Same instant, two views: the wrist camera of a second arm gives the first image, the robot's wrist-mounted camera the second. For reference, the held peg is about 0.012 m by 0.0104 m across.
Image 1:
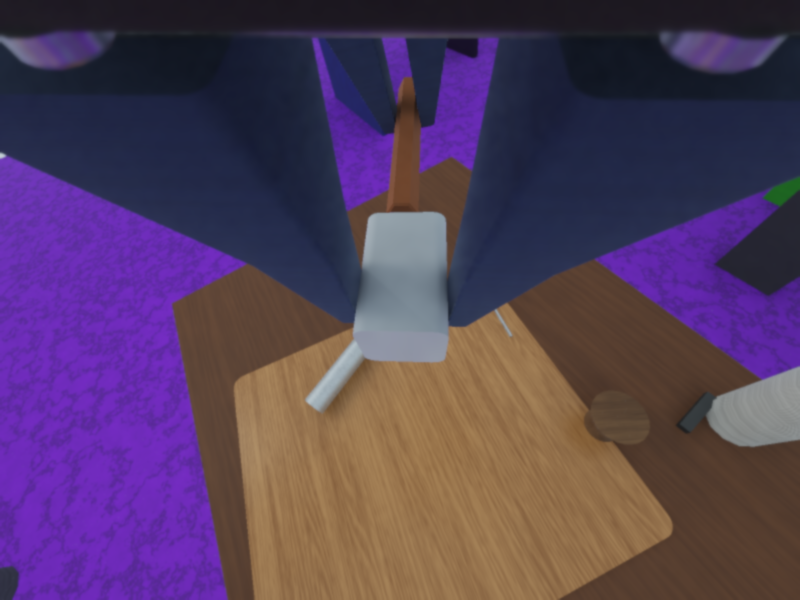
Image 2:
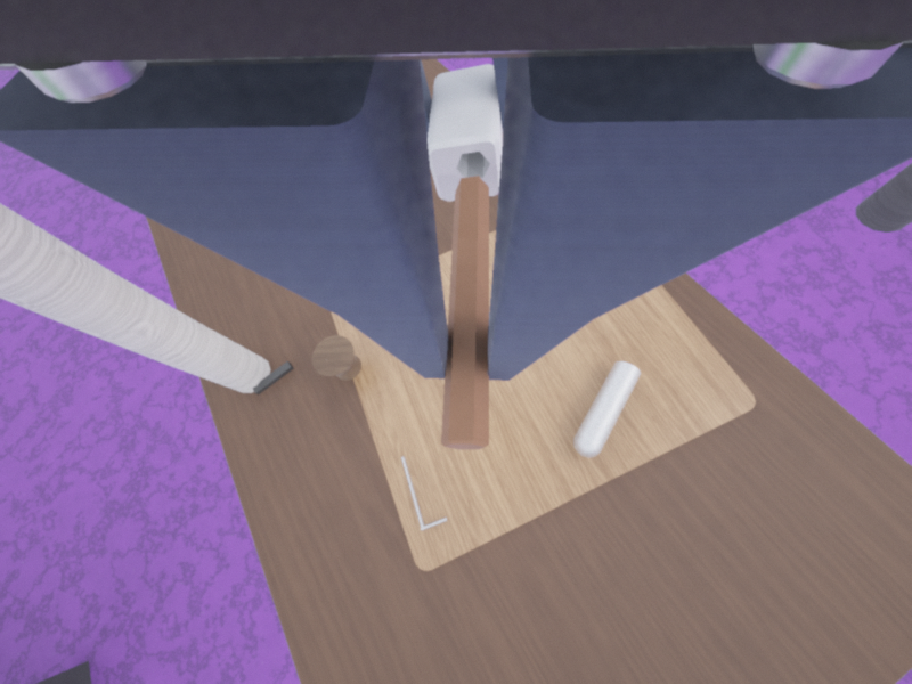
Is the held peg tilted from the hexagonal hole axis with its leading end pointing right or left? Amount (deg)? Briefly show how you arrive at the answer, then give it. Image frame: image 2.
Leading end at [472, 187]
50 mm back along its center line: [468, 312]
If it were straight, that would be at [467, 311]
The difference has a component of 0.6 px right
At about 3.46 px/mm, that's 0.6 / 3.46 = 0.2 mm
Its rear end leans asin(0.2 / 50) = 0° that way
Answer: 0 deg
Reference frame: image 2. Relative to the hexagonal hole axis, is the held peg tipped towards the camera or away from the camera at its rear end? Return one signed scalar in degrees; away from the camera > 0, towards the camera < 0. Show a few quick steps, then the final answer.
If it were straight, the held peg would be seen about 41° from end-on
It's seen about 41° from end-on
Its rear end leans 41 - 41 = 0°
Answer: 0
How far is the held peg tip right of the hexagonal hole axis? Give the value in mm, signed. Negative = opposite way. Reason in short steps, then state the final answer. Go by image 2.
Leading end at [472, 187], hexagonal hole at [473, 166]
Gap along the axis ≈ 8.8 mm
Pushed straight in, it lands at [472, 170]
Its miss has a component of 0.2 px left
Scale that way ≈ 2.79 px/mm
Offset = 0.2 / 2.79 = 0.1 mm
Answer: -0.1
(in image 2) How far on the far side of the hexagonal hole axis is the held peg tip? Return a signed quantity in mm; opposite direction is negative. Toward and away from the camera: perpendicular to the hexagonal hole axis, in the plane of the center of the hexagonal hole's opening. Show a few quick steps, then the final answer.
Image 2: leading end at [472, 187], hexagonal hole at [473, 166]
Image 1: leading end at [402, 215], hexagonal hole at [399, 230]
Let g be the gap along the axis, d the offset away from image 2's camera, and s the offset to the right in image 2
s ≈ -0.1 mm
In image 2 it looks 6.8 mm out along the axis: 0.61 g + 0.79 d = 6.8
In image 1 it looks 5.5 mm out along the axis: 0.75 g - 0.63 d - 0.19 s = 5.5
Solving: g = 8.8 mm, d = 1.8 mm
Answer: 1.8
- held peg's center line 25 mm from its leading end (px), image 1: [405, 169]
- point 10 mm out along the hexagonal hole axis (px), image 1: [400, 209]
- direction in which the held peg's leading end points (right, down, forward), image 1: [-0.05, 0.87, -0.48]
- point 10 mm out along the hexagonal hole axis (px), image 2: [472, 186]
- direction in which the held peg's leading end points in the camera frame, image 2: [0.04, -0.91, 0.42]
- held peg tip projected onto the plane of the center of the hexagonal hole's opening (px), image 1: [400, 233]
